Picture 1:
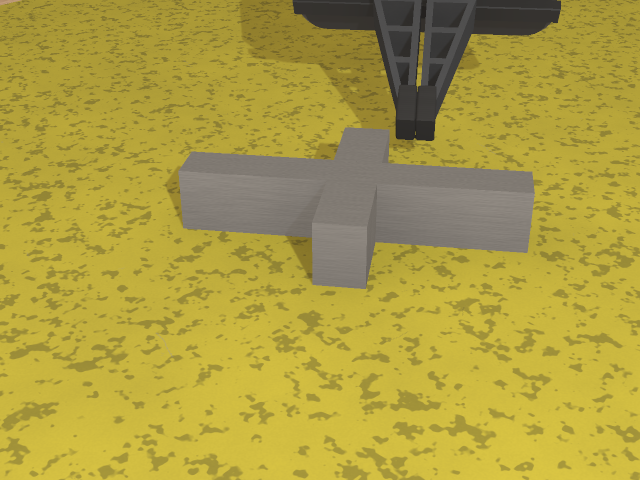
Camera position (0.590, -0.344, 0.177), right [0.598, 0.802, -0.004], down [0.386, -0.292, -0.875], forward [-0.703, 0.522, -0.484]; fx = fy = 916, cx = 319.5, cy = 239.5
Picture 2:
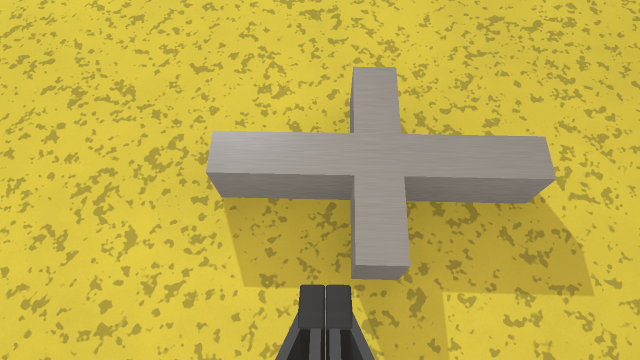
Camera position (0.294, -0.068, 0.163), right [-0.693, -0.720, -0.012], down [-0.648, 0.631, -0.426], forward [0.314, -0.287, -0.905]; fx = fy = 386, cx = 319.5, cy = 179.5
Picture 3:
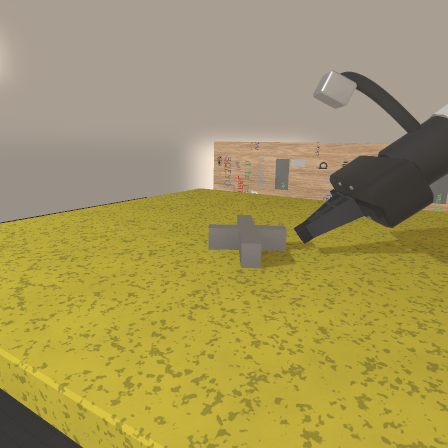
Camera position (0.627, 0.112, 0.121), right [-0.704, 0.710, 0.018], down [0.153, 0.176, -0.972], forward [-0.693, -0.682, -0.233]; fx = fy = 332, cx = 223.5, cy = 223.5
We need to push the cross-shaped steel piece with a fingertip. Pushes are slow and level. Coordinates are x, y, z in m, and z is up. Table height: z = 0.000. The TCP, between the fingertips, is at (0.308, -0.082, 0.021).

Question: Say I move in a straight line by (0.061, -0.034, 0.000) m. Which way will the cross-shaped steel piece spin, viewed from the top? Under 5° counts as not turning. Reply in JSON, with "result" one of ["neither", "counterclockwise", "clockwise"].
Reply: {"result": "clockwise"}

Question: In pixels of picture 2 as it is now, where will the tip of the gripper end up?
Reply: (283, 138)

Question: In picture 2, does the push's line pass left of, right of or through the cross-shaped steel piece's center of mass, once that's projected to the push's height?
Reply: Left of it
